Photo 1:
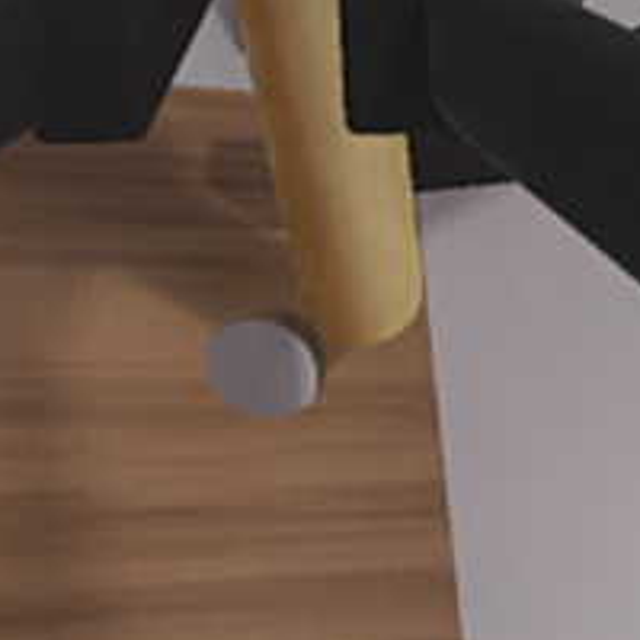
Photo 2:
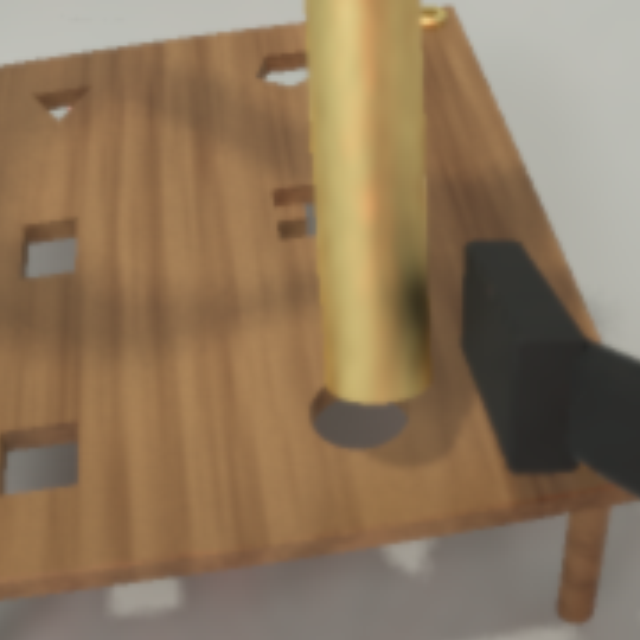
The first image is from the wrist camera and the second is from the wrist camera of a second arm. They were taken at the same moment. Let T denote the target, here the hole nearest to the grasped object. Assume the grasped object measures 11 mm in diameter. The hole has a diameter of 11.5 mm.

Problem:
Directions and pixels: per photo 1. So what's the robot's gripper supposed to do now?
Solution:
Swing the grasped object's top 22° to the right, pivoting on its lower end. Move the grasped object 5 mm to the left and 3 mm toward the bottom of the picture. Then slide it straight in.
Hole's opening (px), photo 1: (267, 359)
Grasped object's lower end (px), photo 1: (363, 291)
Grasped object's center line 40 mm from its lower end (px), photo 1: (316, 27)
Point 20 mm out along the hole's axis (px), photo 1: (329, 257)
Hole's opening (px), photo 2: (359, 411)
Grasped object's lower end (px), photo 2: (378, 380)
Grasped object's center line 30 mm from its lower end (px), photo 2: (366, 94)
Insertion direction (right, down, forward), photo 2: [0.01, 0.73, 0.69]
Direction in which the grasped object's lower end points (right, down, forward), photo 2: [0.02, 0.93, 0.36]
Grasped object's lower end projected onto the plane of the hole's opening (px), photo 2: (383, 448)
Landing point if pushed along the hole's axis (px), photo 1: (329, 343)
